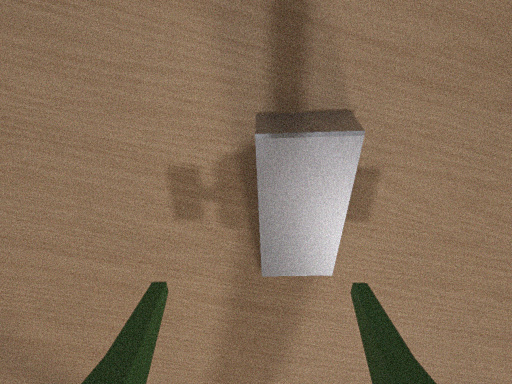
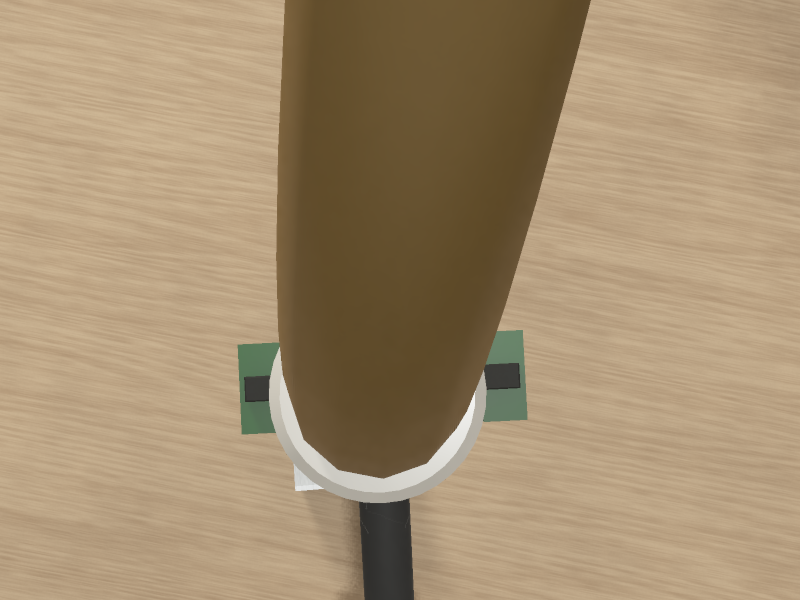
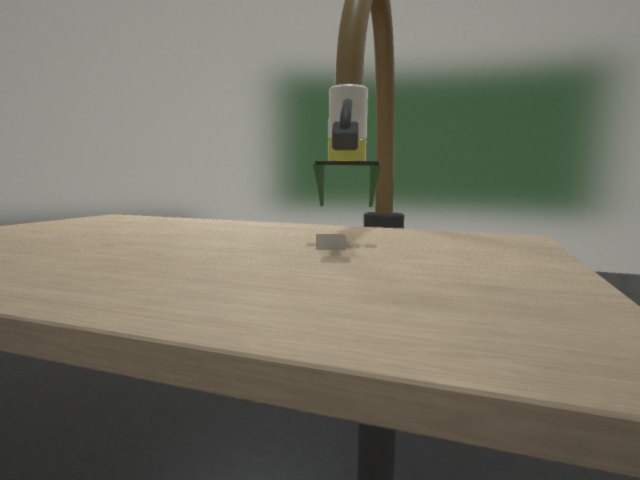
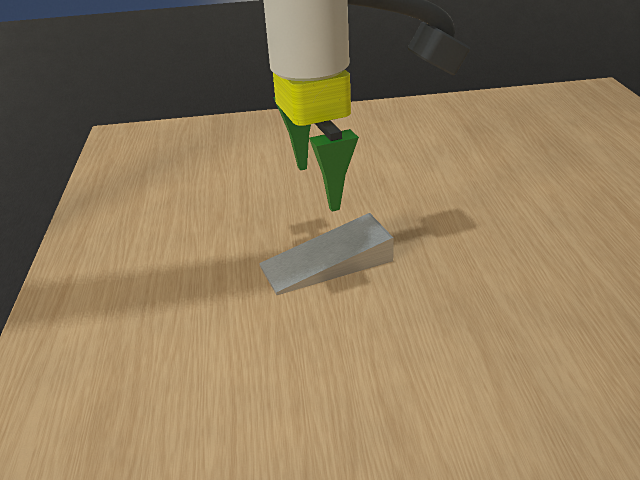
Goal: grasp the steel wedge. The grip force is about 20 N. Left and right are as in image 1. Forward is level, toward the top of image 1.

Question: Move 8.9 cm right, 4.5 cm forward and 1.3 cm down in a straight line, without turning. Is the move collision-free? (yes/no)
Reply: yes
